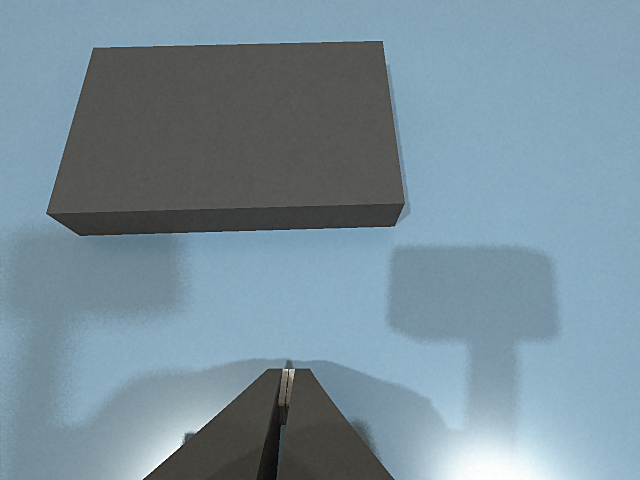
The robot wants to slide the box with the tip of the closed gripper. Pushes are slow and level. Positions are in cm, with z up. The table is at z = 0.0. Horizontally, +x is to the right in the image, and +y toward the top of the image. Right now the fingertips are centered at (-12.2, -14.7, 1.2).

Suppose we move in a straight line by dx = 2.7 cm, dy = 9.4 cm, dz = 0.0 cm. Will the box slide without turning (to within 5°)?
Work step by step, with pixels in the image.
The push goes from (289, 378) to (360, 142).
In the image, it goes mostly up.
The center of mass is at (238, 133).
The push's line passes right of the center of mass.
Pushing up, right of the center of mass, turns it counterclockwise.
Answer: No

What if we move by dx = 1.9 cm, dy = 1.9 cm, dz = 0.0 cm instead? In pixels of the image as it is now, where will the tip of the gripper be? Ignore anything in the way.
(346, 317)

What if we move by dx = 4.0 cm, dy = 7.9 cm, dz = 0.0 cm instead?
(392, 170)

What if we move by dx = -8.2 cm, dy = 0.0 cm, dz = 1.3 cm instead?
(5, 376)
